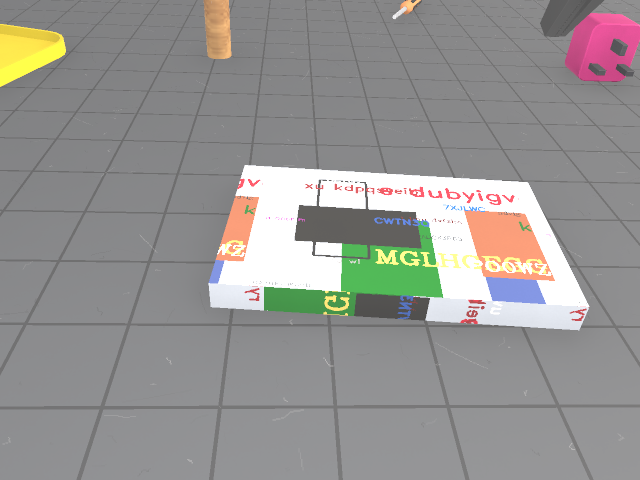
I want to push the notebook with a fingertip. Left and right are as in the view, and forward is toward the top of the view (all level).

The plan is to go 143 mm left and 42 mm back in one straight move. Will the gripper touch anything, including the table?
No
